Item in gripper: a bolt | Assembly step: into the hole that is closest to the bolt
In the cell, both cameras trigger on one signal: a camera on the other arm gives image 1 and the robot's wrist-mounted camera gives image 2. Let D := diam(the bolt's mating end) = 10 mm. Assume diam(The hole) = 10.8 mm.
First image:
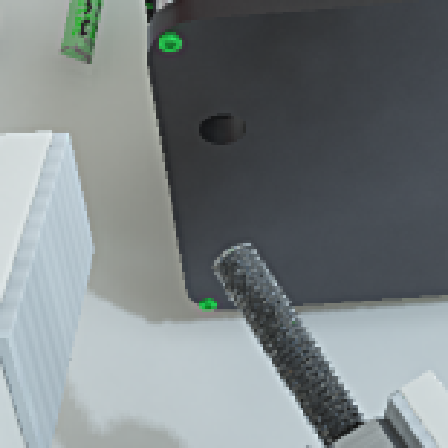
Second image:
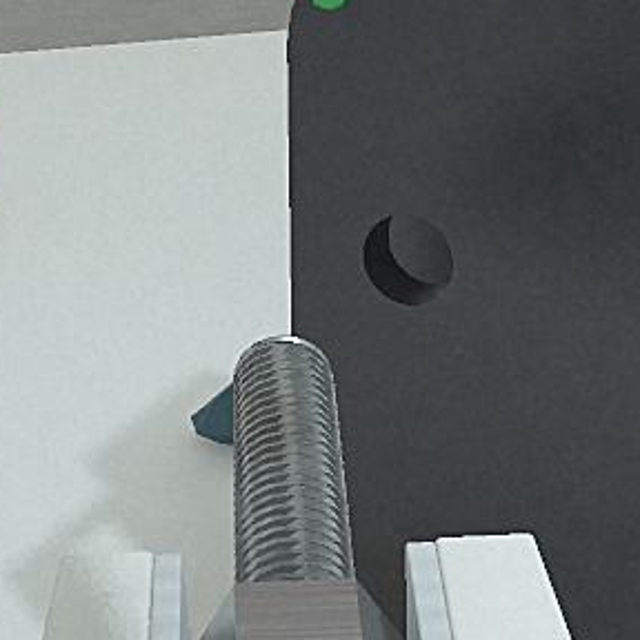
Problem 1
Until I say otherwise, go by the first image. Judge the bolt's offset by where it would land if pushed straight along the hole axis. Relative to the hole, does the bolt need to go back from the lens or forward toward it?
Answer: Forward toward the lens, 1 mm.
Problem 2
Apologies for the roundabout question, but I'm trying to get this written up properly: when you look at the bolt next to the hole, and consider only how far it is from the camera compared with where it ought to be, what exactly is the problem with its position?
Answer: It's too far from the camera
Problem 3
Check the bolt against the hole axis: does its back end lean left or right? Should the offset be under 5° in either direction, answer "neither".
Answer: Right
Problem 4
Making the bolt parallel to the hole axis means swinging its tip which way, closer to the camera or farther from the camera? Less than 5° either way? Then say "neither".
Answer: Farther
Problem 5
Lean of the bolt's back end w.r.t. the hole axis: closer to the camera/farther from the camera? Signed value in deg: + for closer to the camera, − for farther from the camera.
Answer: -8.0
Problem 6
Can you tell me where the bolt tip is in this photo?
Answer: (232, 256)
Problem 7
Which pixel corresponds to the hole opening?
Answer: (222, 129)
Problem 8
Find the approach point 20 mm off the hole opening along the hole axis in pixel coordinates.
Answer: (227, 201)
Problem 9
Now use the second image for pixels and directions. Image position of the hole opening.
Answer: (407, 260)
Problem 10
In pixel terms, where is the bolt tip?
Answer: (282, 376)
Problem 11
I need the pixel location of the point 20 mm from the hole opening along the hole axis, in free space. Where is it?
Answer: (335, 319)
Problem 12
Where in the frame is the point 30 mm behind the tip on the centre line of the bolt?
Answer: (293, 559)
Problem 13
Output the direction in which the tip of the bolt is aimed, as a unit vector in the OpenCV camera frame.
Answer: [0.07, -0.52, 0.85]
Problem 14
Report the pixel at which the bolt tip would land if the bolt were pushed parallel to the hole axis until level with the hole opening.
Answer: (408, 271)
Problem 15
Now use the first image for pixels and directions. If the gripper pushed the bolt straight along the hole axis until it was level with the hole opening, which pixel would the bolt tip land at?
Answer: (223, 133)
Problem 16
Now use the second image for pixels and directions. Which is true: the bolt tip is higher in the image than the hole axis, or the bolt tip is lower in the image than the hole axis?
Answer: Lower
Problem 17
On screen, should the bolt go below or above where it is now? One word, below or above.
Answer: above
